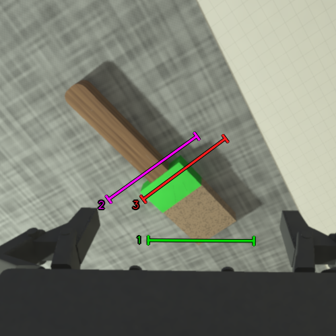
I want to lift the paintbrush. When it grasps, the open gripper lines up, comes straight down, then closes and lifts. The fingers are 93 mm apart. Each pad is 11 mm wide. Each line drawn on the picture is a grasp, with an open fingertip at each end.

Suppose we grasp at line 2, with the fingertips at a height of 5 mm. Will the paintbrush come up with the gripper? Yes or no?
Yes
